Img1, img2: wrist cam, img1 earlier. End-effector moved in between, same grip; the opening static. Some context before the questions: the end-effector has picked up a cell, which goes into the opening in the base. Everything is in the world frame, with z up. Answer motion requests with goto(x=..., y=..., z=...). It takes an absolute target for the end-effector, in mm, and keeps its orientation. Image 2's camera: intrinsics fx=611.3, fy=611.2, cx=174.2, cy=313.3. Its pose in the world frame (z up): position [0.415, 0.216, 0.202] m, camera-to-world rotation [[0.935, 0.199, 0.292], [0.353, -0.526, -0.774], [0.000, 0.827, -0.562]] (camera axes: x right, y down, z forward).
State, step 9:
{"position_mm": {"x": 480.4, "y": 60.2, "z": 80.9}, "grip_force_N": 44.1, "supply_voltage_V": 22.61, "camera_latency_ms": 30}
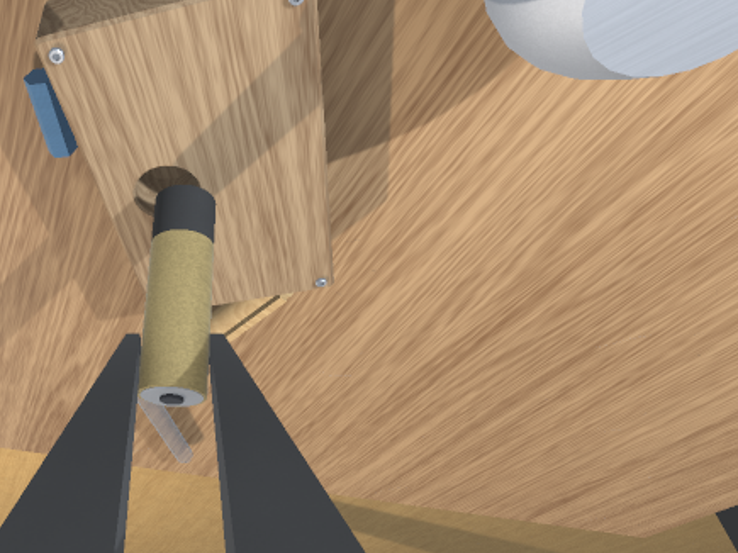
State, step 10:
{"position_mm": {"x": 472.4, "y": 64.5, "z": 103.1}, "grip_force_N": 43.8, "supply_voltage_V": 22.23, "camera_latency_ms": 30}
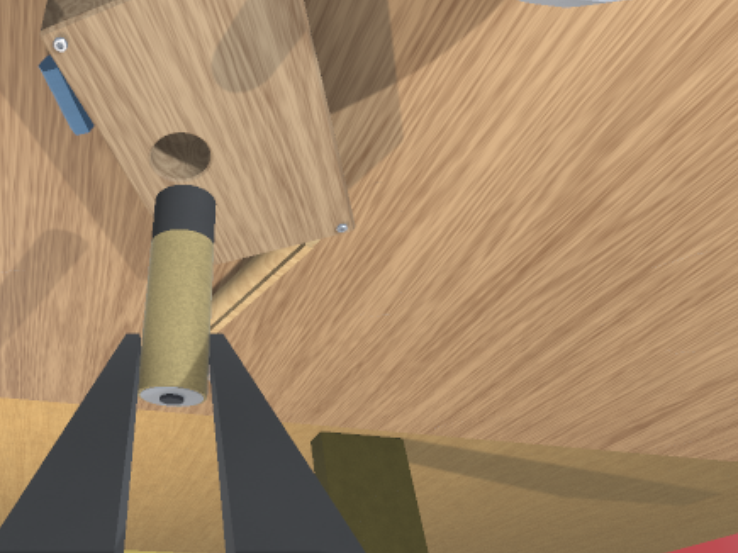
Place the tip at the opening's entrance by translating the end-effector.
goto(x=472.7, y=59.6, z=75.6)
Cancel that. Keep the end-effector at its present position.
goto(x=472.4, y=64.5, z=103.1)
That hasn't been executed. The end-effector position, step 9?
{"x": 480.4, "y": 60.2, "z": 80.9}
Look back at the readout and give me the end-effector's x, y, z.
{"x": 472.4, "y": 64.5, "z": 103.1}
